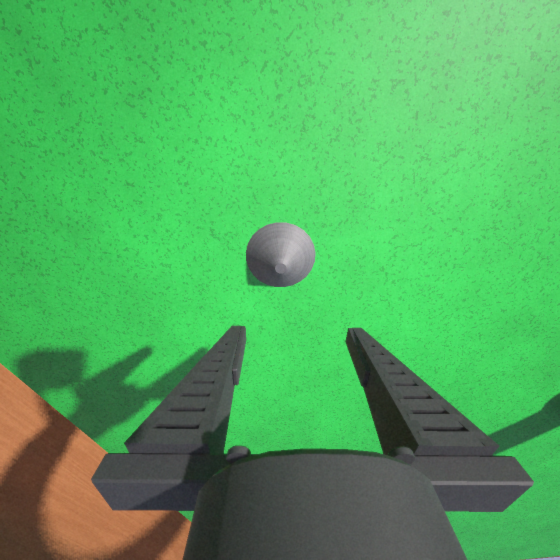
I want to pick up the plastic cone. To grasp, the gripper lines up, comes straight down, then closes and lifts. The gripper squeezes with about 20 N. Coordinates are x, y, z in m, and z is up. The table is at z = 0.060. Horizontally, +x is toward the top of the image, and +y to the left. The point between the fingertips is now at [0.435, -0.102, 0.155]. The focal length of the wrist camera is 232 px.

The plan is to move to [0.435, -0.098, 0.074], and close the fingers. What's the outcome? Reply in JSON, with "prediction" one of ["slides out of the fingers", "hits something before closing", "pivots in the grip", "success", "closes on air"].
{"prediction": "slides out of the fingers"}

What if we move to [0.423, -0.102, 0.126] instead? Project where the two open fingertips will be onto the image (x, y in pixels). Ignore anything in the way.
[253, 316] and [331, 317]

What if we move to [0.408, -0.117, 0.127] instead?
[278, 336] and [352, 337]

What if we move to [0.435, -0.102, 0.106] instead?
[255, 282] and [326, 283]

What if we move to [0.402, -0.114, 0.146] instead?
[273, 367] and [355, 368]
